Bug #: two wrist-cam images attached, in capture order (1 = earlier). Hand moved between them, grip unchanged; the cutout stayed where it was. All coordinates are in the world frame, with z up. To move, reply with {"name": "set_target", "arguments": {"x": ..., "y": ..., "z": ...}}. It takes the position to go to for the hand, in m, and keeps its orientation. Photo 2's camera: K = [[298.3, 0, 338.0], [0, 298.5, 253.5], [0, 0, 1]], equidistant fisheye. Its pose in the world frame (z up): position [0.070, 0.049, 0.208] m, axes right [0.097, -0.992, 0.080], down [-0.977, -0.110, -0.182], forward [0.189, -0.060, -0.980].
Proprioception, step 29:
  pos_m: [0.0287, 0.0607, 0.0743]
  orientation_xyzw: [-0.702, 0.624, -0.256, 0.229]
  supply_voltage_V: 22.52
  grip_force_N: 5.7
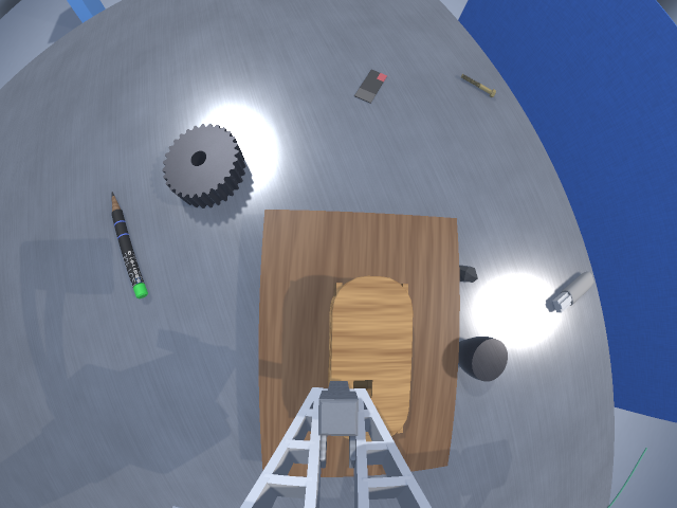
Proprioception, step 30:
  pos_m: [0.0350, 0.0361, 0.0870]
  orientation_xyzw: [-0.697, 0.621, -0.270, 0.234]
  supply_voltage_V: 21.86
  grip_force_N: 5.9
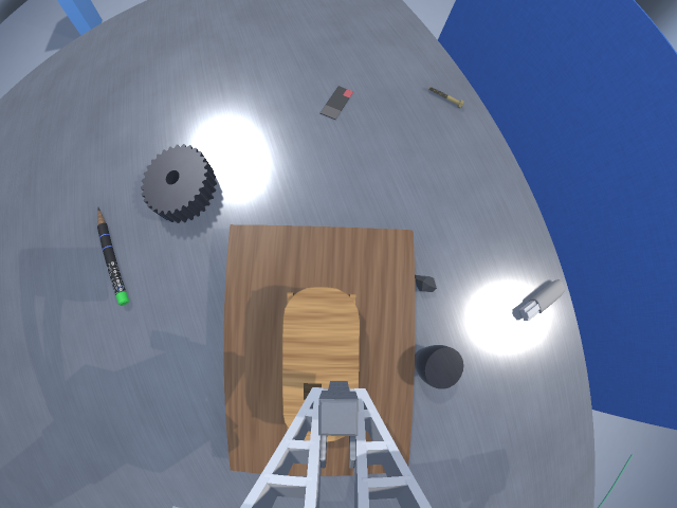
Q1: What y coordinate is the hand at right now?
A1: 0.0361 m
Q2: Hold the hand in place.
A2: {"name": "set_target", "arguments": {"x": 0.0350, "y": 0.0361, "z": 0.0870}}
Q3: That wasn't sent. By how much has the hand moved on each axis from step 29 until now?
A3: [0.0063, -0.0246, 0.0127]
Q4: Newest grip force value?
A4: 5.9 N
